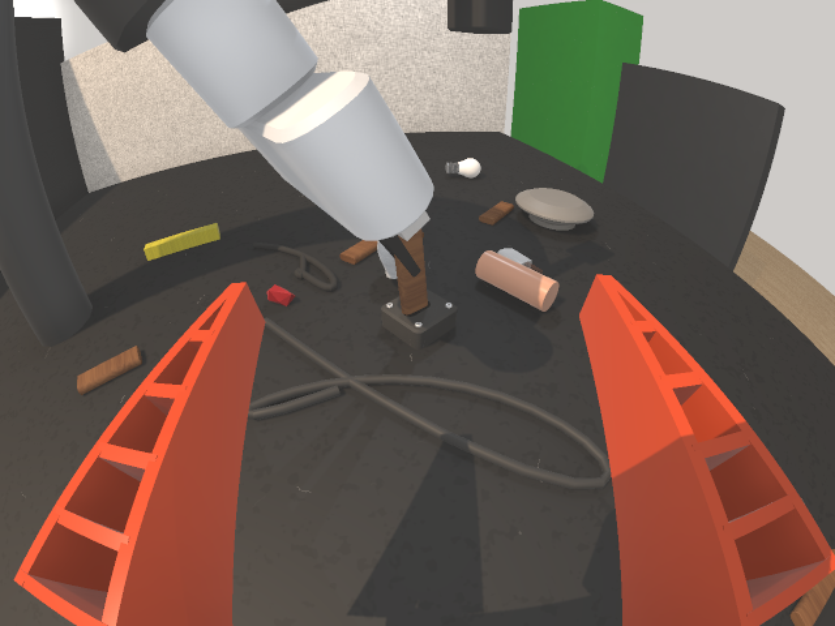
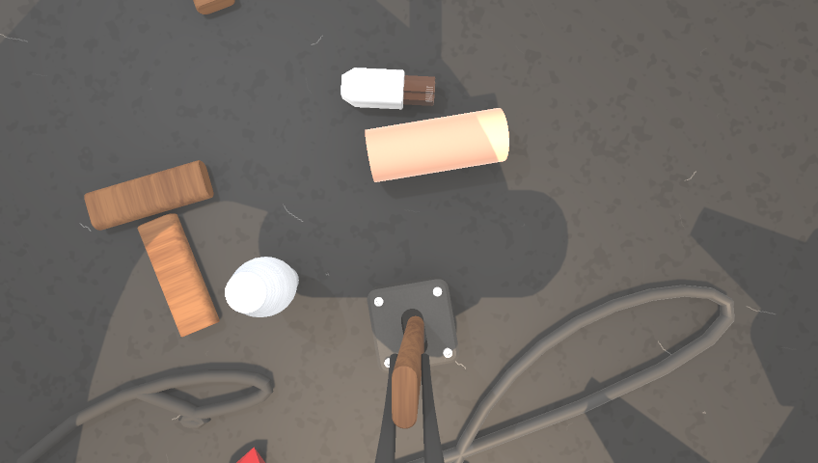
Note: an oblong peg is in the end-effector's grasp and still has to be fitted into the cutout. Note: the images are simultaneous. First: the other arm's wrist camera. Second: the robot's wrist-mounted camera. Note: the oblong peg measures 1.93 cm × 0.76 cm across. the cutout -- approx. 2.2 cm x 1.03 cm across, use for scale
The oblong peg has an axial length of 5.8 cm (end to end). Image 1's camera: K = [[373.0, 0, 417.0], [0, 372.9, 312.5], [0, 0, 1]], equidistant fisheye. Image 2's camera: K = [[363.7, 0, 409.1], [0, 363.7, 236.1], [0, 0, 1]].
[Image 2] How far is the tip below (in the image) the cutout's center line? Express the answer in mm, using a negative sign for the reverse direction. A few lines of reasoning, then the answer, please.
Tip at [415, 336], cutout at [414, 332]
Gap along the axis ≈ 0.8 mm
Pushed straight in, it lands at [415, 336]
Its miss has a component of 3.8 px down in the image
Scale that way ≈ 2.19 px/mm
Offset = 3.8 / 2.19 = 1.7 mm
Answer: +1.7
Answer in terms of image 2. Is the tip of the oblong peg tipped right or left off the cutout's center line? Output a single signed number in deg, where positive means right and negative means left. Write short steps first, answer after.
Tip at [415, 336]
50 mm back along its center line: [406, 386]
If it were straight, that would be at [418, 377]
The difference has a component of 11.9 px left
At about 3.13 px/mm, that's 11.9 / 3.13 = 3.8 mm
Its tail end leans asin(3.8 / 50) = 4° that way, so its tip points right
Answer: +4
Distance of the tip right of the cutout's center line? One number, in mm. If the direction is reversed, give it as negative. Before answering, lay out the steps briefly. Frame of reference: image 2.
Tip at [415, 336], cutout at [414, 332]
Gap along the axis ≈ 0.8 mm
Pushed straight in, it lands at [415, 336]
Its miss has a component of 1.4 px right
Scale that way ≈ 2.18 px/mm
Offset = 1.4 / 2.18 = 0.6 mm
Answer: +0.6
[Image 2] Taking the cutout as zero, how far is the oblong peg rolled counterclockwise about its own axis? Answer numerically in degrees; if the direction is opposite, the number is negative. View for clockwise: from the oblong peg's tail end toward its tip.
-10
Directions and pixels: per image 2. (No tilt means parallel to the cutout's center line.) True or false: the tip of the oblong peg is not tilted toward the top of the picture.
False
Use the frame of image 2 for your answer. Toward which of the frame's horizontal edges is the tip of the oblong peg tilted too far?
Toward the top edge
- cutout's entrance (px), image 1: [416, 307]
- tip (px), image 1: [415, 308]
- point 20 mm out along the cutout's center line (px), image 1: [416, 282]
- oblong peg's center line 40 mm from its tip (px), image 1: [409, 254]
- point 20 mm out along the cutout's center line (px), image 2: [414, 344]
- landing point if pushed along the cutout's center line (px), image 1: [415, 309]
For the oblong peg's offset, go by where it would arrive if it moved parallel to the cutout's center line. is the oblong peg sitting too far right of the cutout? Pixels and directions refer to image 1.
no
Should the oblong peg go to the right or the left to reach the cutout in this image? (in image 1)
The right
